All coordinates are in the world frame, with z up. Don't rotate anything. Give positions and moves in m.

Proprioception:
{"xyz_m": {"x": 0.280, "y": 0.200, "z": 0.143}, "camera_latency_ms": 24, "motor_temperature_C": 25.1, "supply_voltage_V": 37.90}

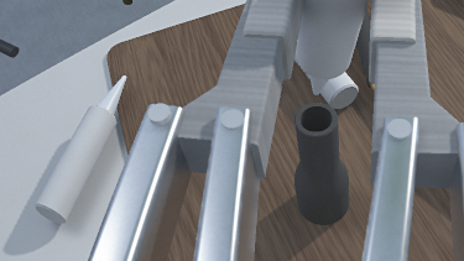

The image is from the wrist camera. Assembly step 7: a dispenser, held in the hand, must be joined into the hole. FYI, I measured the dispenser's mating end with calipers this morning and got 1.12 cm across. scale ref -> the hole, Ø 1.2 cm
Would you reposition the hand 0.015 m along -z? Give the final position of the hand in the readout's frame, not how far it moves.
{"x": 0.280, "y": 0.200, "z": 0.128}
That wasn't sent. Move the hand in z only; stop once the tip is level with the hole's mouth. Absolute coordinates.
{"x": 0.280, "y": 0.200, "z": 0.128}
